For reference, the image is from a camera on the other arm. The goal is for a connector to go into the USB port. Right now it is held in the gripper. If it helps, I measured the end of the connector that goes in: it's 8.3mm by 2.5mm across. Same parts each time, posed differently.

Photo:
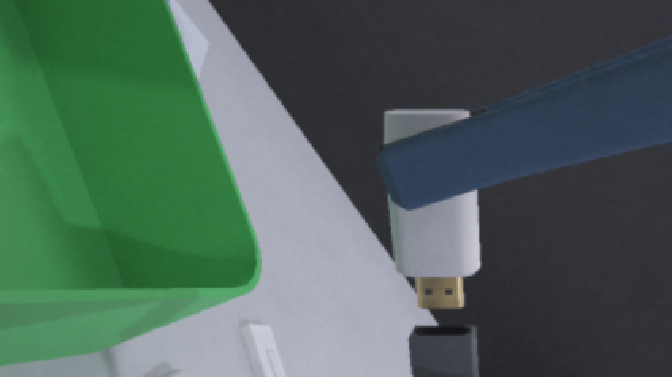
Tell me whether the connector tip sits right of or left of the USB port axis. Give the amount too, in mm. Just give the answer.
0 mm
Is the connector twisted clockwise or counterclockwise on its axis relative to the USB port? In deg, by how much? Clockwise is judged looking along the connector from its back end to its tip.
0.0°
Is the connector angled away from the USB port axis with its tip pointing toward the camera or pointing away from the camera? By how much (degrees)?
0.0°
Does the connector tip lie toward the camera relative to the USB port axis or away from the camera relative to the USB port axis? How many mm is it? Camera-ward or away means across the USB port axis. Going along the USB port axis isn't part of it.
0 mm
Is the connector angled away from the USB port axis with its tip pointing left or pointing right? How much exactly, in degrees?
0.0°

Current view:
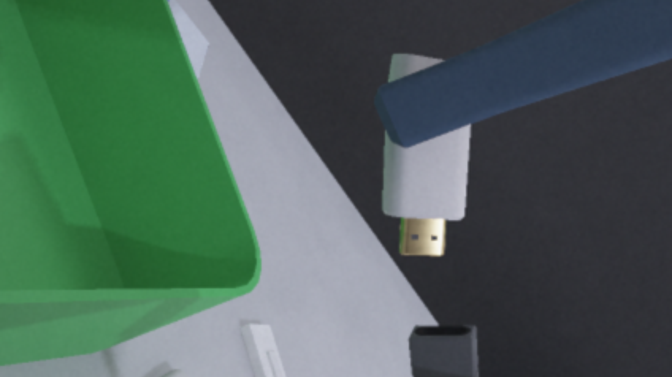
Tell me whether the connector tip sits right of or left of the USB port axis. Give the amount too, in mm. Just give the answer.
left, 3 mm
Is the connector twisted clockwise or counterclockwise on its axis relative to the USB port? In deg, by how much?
counterclockwise, 27.1°
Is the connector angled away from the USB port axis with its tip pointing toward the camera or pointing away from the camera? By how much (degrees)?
toward, 8.1°
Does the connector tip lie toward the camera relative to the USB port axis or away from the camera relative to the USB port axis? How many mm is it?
away, 7 mm
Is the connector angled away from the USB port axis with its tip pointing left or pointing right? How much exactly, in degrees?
left, 7.3°

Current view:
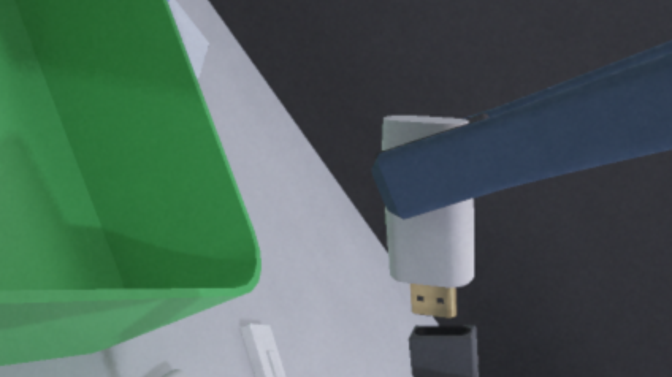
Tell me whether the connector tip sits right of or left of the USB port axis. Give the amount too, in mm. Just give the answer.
left, 1 mm
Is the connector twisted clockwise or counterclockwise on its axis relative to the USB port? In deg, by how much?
clockwise, 10.6°
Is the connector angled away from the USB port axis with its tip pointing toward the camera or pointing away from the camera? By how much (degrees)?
away, 1.2°
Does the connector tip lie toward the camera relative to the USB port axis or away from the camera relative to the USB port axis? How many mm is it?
toward, 1 mm
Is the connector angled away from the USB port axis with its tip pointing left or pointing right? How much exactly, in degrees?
left, 1.8°

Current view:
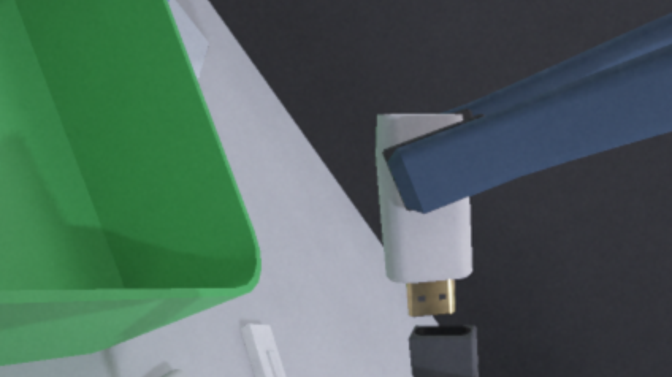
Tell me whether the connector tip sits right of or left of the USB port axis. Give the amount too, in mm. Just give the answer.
left, 2 mm
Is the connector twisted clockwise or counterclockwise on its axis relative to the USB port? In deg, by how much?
counterclockwise, 19.8°
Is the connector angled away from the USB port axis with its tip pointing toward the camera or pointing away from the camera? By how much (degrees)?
toward, 4.1°
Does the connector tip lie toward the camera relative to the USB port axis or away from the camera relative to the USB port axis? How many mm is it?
toward, 2 mm
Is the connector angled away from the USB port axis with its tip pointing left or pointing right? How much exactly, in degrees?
left, 0.9°
